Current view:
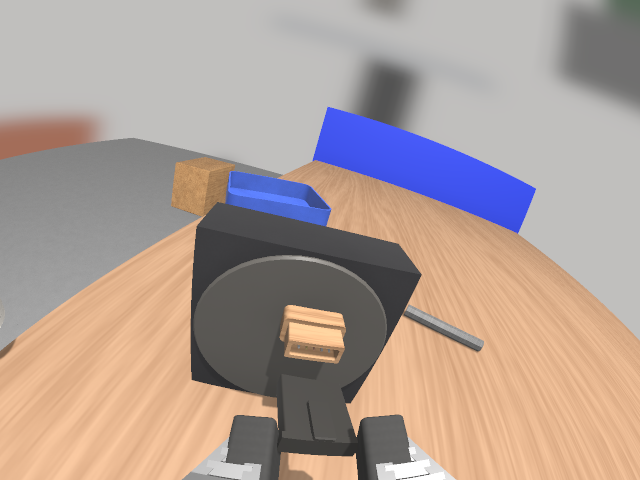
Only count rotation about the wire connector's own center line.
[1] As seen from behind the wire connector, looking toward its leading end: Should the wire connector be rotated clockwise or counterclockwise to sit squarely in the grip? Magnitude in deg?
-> counterclockwise, 19.2°
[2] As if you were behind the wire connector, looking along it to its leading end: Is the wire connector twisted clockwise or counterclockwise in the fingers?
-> clockwise
